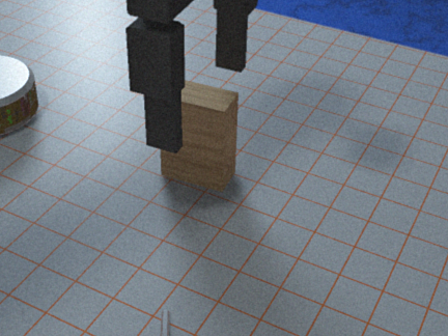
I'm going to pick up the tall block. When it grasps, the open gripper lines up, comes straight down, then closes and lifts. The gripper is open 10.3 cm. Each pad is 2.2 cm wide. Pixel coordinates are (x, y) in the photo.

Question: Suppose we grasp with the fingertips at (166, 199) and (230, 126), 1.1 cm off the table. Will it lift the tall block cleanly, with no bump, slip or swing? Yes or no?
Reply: Yes
